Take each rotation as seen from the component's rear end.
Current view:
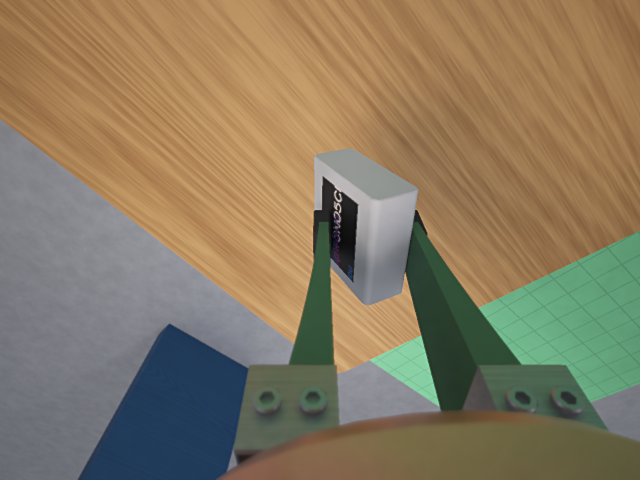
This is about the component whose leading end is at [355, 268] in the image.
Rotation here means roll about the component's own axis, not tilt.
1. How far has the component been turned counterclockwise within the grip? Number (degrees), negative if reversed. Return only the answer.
27

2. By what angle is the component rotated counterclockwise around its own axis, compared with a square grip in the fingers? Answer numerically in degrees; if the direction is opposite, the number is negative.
27
